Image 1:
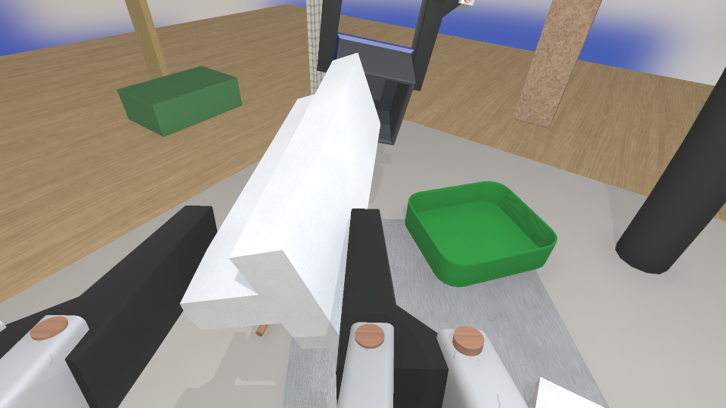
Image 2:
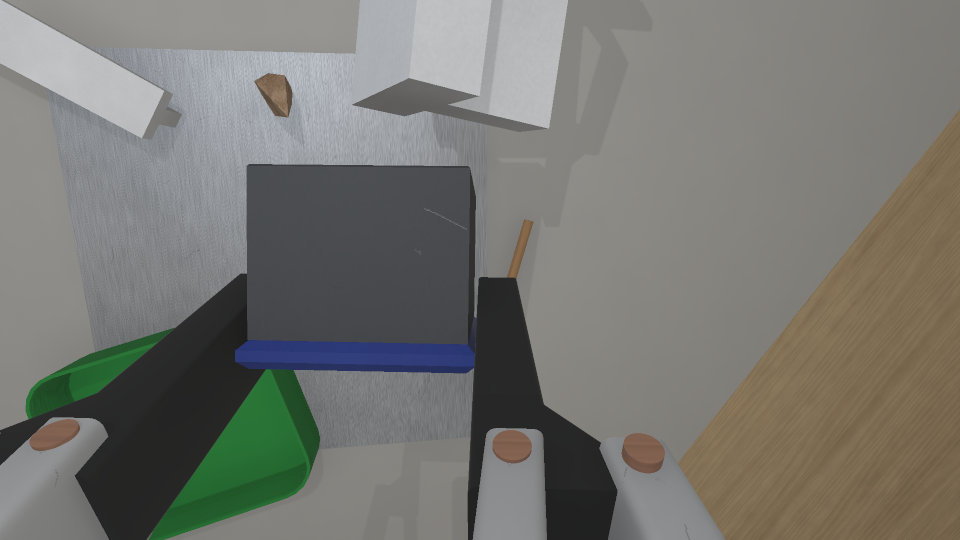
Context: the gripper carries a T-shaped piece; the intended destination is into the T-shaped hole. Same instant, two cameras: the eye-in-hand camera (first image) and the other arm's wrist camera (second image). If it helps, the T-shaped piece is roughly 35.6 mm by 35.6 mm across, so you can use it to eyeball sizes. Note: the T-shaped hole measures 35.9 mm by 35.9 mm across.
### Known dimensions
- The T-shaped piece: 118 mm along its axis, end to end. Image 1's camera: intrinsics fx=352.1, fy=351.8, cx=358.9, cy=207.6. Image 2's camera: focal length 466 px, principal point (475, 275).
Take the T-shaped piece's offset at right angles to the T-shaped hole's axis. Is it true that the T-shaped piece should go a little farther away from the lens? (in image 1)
Yes
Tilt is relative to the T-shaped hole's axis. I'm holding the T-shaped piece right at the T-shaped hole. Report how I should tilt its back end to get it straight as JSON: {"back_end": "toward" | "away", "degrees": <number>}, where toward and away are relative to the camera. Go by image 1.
{"back_end": "away", "degrees": 7}
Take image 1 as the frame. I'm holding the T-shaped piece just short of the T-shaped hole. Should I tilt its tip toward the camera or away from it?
Toward the camera.
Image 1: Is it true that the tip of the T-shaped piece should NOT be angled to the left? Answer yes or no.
no
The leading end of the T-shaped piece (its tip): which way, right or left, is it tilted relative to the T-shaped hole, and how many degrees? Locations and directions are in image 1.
Right, 6°
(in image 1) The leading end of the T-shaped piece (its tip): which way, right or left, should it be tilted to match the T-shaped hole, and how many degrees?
Left, 6°
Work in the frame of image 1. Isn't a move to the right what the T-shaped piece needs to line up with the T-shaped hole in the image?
Yes
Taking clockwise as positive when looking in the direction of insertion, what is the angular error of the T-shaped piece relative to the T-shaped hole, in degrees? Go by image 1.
-30°
